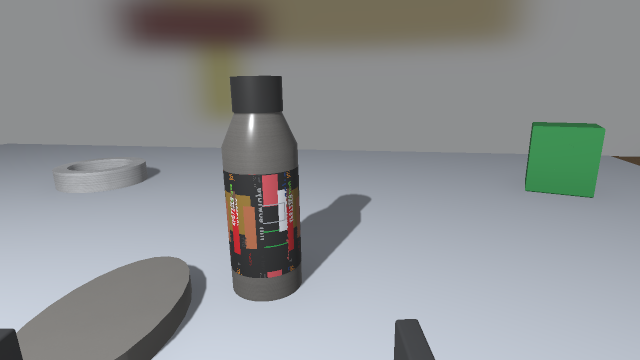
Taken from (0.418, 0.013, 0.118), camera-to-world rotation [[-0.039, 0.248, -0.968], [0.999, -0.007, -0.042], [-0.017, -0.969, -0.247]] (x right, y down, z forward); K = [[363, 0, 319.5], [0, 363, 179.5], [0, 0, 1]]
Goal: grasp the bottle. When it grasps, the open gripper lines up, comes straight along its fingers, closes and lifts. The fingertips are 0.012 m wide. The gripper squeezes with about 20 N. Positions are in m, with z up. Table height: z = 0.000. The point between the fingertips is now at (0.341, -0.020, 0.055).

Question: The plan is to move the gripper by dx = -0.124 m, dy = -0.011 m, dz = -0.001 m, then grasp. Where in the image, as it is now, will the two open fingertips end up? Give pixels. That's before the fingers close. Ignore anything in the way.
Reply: (181, 203) and (342, 199)

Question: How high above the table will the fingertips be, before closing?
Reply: 0.054 m

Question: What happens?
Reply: It's held firmly, and lifts cleanly.
